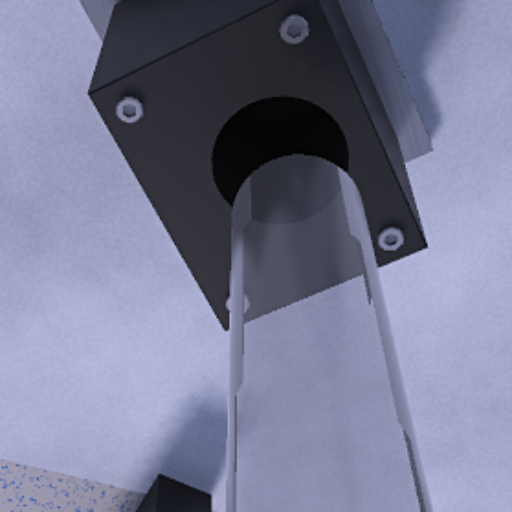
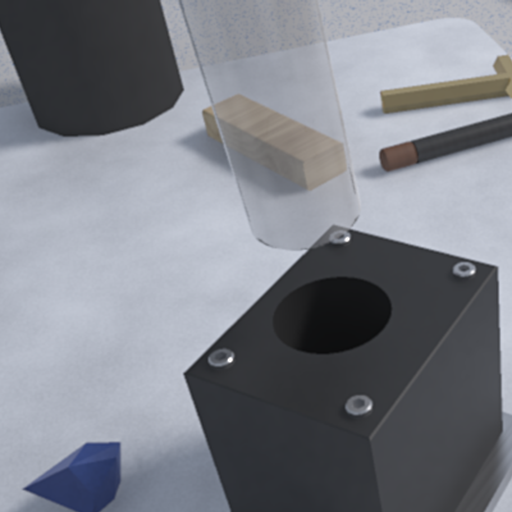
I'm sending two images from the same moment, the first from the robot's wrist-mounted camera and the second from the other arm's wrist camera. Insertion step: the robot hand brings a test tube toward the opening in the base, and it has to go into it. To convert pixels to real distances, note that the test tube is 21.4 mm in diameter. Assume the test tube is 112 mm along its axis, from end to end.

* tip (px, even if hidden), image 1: (297, 215)
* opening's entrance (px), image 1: (280, 162)
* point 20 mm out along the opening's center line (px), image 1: (283, 211)
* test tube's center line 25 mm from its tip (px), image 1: (304, 282)
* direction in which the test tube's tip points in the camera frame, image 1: [0.04, -0.52, 0.85]
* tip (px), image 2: (306, 218)
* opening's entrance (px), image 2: (332, 313)
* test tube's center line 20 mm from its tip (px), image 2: (282, 127)
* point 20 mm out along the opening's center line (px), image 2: (317, 233)
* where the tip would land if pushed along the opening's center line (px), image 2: (324, 309)
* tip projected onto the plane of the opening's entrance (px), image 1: (292, 159)

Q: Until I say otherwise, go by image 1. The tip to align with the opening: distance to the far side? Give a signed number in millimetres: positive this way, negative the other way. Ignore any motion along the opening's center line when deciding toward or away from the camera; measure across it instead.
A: 0.4

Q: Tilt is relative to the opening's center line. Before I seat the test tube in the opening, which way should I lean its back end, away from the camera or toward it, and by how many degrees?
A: Away from the camera, by 3 degrees.

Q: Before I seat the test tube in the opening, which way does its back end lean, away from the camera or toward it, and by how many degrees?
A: Toward the camera, by 3 degrees.

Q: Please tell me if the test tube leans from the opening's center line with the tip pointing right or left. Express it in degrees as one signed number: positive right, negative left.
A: 0

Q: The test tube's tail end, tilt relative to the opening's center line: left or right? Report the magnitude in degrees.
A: 0°

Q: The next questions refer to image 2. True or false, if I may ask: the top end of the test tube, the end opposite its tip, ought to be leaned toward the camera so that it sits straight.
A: False
